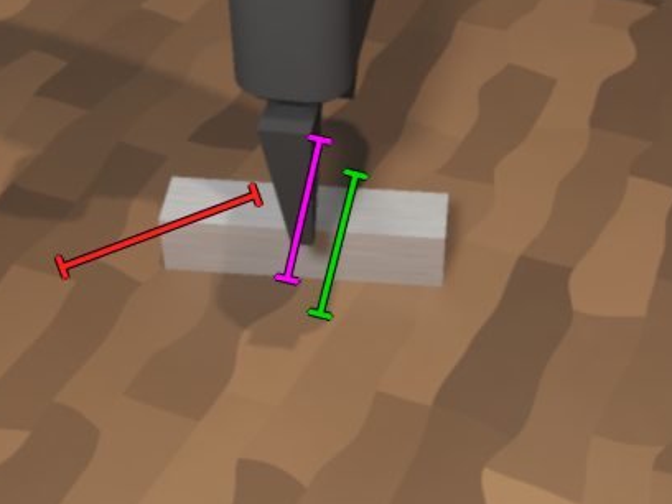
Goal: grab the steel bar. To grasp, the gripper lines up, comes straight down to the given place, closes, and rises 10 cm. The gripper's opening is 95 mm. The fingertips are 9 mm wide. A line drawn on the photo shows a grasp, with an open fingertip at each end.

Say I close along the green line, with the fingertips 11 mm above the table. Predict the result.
It's held firmly, and lifts cleanly.
